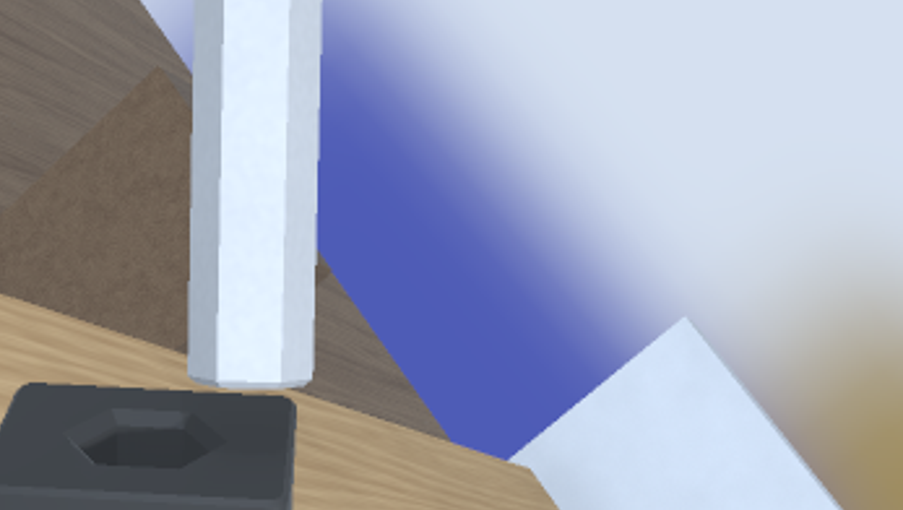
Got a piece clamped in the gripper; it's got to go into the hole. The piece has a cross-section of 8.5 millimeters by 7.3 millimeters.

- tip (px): (250, 384)
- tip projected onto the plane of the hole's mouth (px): (247, 442)
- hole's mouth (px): (144, 437)
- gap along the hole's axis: 4 mm
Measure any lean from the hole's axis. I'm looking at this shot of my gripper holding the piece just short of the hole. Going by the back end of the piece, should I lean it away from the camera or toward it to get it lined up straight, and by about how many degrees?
Toward the camera, 16°
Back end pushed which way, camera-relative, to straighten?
Toward the camera.
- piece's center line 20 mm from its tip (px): (256, 86)
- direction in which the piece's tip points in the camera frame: [-0.02, 0.99, 0.11]
